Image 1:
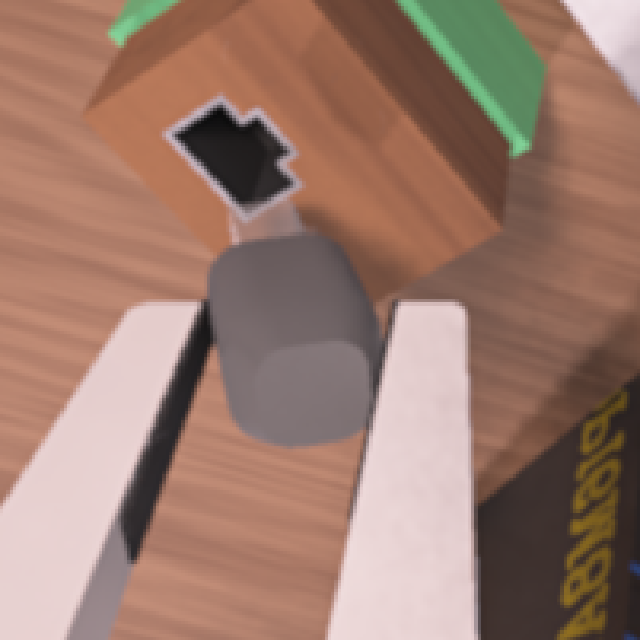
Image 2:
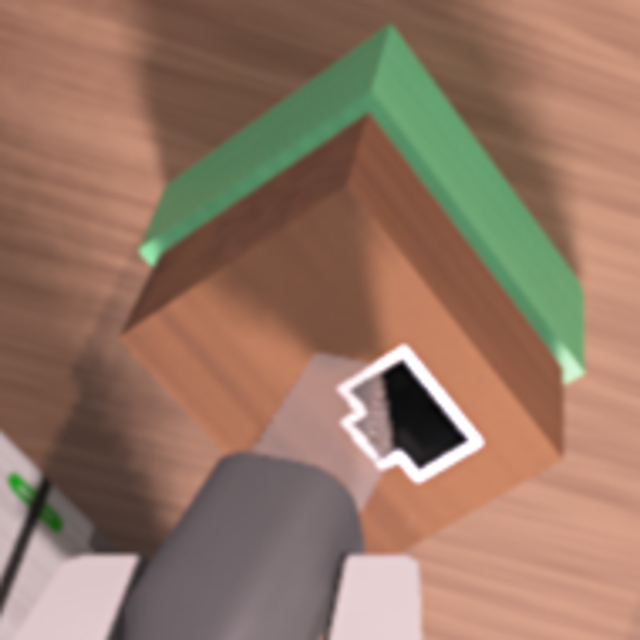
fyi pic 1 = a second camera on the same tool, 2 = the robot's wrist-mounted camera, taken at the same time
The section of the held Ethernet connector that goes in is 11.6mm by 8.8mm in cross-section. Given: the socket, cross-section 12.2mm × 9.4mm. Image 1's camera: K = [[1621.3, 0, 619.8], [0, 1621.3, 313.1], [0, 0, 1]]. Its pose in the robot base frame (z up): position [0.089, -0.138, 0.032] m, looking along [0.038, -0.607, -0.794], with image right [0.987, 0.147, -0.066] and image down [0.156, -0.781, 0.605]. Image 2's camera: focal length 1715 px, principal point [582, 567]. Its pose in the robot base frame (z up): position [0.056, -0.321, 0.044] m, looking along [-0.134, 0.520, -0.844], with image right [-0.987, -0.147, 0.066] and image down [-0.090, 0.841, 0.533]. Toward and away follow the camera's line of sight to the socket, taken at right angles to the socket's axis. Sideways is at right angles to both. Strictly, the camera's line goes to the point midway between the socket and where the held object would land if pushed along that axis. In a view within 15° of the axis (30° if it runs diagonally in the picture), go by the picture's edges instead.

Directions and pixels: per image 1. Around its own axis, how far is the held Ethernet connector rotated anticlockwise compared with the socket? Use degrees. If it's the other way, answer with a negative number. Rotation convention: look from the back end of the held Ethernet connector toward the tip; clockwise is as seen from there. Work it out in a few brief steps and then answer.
Across its tip, its midline runs from [224, 258] to [307, 247]
Matched to the socket, that would run from [234, 279] to [298, 227]
So it's rolled about 34° clockwise
=> -34
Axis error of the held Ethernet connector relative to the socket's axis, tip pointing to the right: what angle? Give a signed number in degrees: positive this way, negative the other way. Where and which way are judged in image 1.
-11
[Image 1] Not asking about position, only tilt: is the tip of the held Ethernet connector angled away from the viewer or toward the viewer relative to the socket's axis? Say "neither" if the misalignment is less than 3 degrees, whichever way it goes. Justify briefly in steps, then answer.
Tip at [266, 253]
30 mm back along its center line: [302, 357]
If it were straight, that would be at [207, 429]
The difference has a component of 83.2 px toward the viewer
At about 8.54 px/mm, that's 83.2 / 8.54 = 9.7 mm
Its back end leans asin(9.7 / 30) = 19° that way, so its tip points away from the viewer
=> Away
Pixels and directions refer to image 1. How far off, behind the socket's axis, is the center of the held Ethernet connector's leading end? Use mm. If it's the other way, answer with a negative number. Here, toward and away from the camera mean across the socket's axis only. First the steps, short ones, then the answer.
Image 1: tip at [266, 253], socket at [234, 159]
Image 2: tip at [355, 402], socket at [411, 415]
Let g be the gap along the axis, d the offset away from image 1's camera, and s the offset to the right in image 1
s ≈ 6.5 mm
In image 1 it looks 8.1 mm out along the axis: 0.53 g + 0.85 d - 0.03 s = 8.1
In image 2 it looks -0.3 mm out along the axis: 0.5 g - 0.84 d - 0.19 s = -0.3
Solving: g = 8.9 mm, d = 4.2 mm
=> 4.2
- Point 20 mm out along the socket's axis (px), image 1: [194, 259]
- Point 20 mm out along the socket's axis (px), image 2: [393, 521]
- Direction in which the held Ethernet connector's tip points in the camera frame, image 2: [0.30, -0.71, 0.64]
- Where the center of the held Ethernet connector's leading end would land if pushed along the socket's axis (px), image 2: [365, 359]
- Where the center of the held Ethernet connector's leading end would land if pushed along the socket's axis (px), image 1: [280, 210]
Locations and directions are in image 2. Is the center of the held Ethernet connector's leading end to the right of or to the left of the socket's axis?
Left
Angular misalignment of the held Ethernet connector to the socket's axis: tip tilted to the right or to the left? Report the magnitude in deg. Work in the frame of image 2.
14 degrees right
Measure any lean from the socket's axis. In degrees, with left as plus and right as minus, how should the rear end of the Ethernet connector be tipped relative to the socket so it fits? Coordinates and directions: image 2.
-14°
